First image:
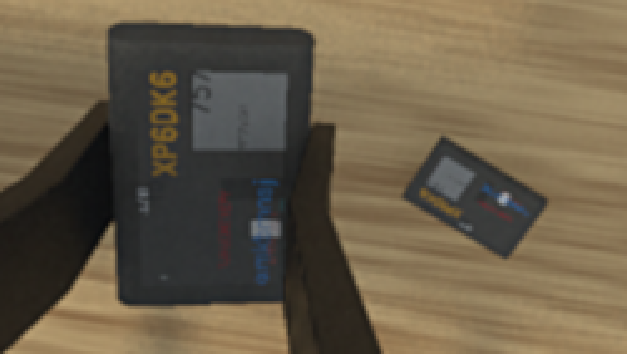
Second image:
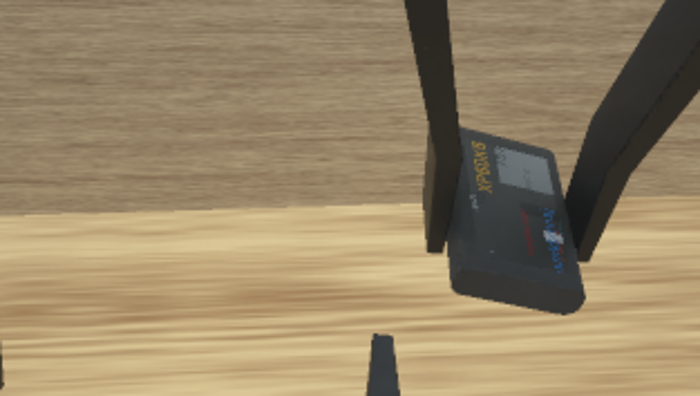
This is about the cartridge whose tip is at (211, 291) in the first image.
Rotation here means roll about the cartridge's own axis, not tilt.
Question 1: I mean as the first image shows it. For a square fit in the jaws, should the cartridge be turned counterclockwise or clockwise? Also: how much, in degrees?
clockwise, 11.7°
